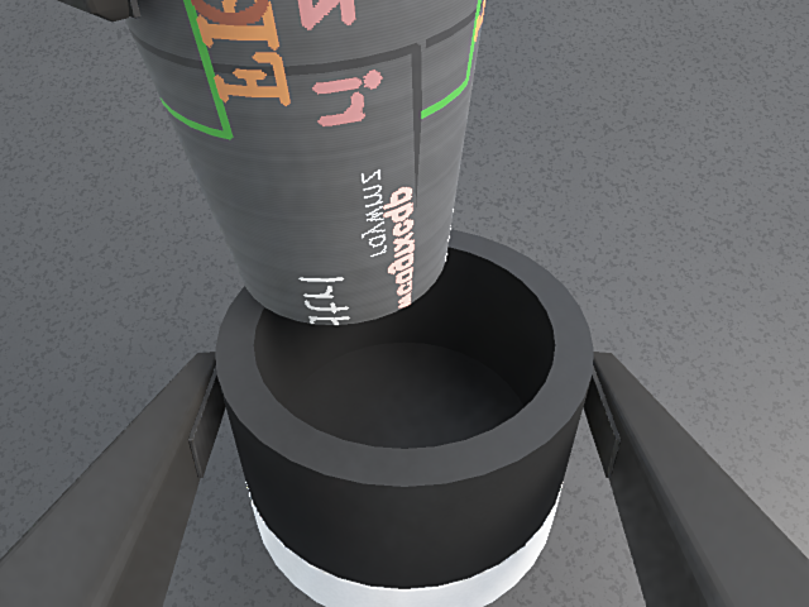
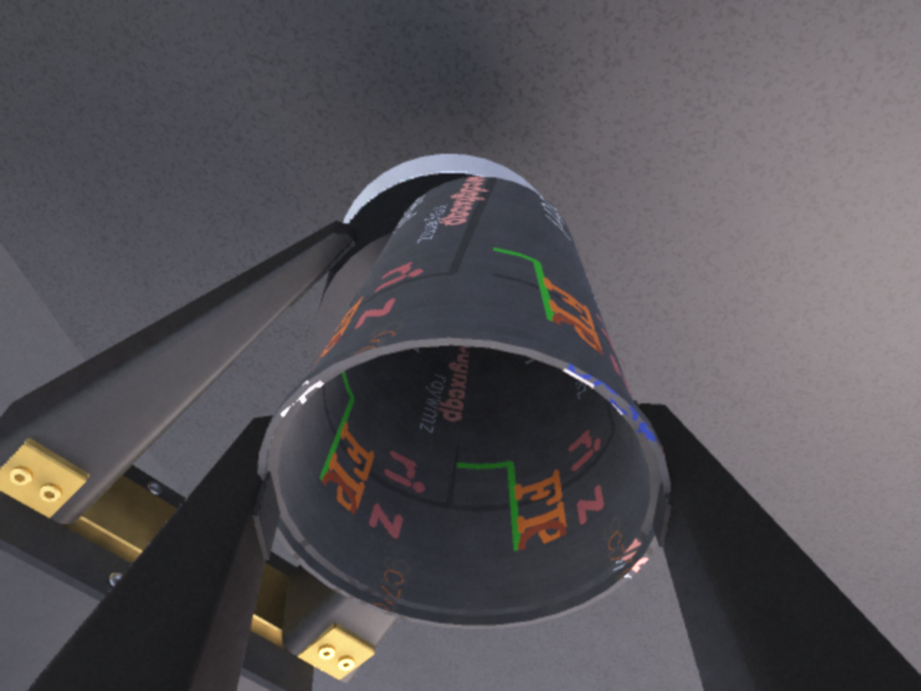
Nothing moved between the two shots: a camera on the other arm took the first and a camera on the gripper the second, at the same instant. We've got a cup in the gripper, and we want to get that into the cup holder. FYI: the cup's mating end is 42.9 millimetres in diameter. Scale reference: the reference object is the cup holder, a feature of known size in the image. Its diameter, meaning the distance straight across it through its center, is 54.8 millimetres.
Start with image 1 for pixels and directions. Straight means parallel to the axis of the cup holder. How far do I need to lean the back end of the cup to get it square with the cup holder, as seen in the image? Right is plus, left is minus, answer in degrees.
2°

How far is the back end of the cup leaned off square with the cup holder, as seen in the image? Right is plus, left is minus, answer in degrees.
-2°

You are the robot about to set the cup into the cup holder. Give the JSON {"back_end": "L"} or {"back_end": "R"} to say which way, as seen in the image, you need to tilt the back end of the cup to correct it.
{"back_end": "R"}

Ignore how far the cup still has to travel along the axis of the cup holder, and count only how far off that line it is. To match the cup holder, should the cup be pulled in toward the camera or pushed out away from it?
Pulled in

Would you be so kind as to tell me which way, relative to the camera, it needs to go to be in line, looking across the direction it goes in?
Toward the camera

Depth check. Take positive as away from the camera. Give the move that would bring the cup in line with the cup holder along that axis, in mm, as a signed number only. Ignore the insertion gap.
-22

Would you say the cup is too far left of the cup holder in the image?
Yes

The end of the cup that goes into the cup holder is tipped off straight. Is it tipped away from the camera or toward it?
away

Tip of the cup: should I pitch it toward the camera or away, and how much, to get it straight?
Toward, 5°
